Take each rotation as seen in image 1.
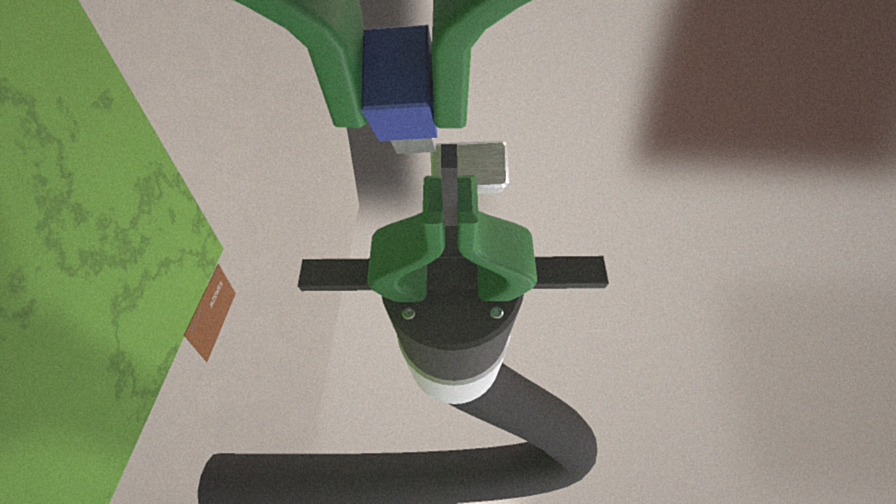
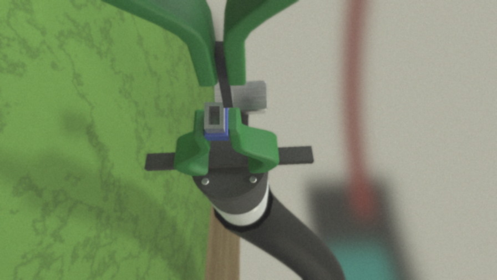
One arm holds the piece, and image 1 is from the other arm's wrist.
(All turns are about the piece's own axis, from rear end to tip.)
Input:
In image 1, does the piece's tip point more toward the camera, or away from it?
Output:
Toward
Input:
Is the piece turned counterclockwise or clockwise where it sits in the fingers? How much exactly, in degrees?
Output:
0°
